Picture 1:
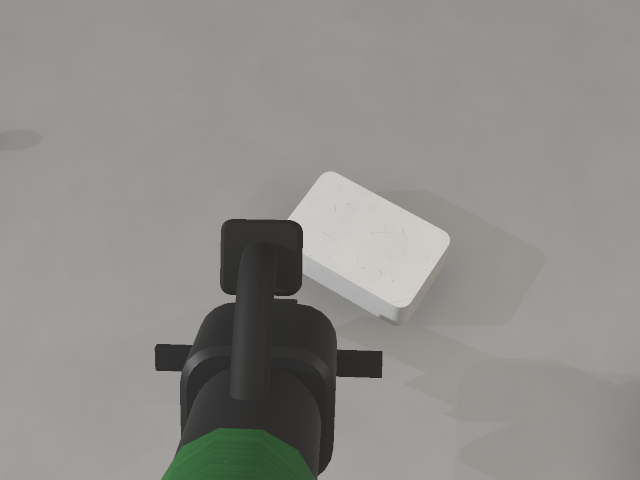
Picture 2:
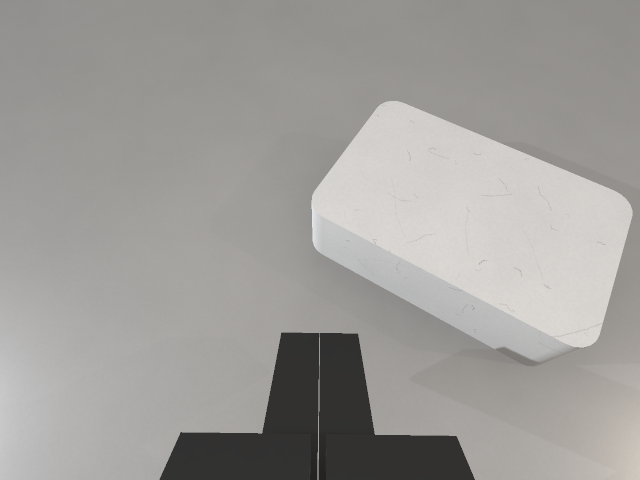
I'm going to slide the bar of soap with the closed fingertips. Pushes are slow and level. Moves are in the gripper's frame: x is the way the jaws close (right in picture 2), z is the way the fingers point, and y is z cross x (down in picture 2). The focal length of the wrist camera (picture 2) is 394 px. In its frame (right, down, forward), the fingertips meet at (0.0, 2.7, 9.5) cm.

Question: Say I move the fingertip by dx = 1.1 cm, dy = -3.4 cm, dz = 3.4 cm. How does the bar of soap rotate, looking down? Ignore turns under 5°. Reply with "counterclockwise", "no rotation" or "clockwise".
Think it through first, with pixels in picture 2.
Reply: The push goes from (319, 352) to (356, 188).
In picture 2, it goes mostly up.
The center of mass is at (457, 224). Projected to the push's height, it's at (465, 211).
The push's line passes left of the center of mass.
Pushing up, left of the center of mass, turns it clockwise.
Answer: clockwise
